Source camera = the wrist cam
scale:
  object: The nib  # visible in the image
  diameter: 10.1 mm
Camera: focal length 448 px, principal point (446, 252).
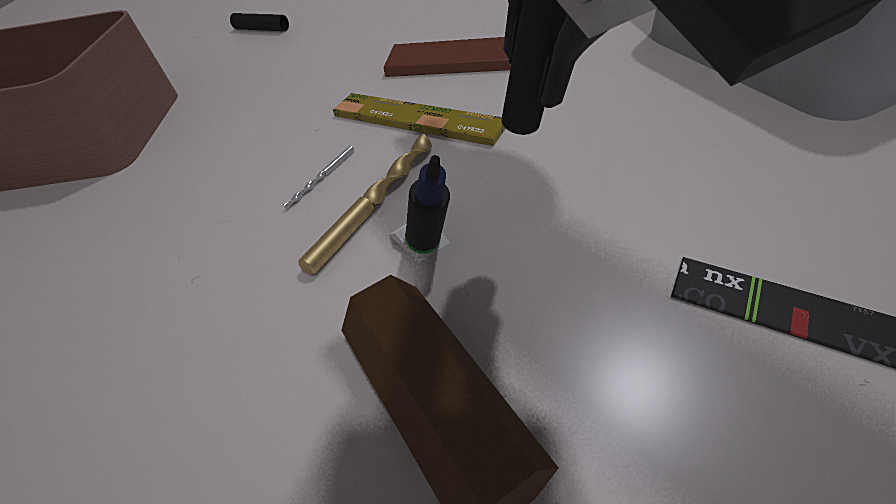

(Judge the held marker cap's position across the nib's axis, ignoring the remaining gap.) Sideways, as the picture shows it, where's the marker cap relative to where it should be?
Too far right
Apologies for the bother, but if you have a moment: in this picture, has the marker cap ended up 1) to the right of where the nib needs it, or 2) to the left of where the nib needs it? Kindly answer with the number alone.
1
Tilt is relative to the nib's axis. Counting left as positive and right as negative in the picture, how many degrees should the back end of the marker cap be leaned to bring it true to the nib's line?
-6°
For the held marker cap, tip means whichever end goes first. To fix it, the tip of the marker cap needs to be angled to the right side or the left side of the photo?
It needs to be angled to the left side.
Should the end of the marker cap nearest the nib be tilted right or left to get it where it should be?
left
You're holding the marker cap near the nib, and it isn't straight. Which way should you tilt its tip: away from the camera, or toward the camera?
away
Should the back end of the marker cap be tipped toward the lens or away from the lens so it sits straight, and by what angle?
Toward the lens, 8°
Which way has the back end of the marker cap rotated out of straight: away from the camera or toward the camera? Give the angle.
Away from the camera, 8°
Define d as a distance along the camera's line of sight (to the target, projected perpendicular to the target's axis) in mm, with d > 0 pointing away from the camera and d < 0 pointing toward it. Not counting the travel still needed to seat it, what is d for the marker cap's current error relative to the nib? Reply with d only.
21.5
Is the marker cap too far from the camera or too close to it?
Too far from the camera, by 21.5 mm.
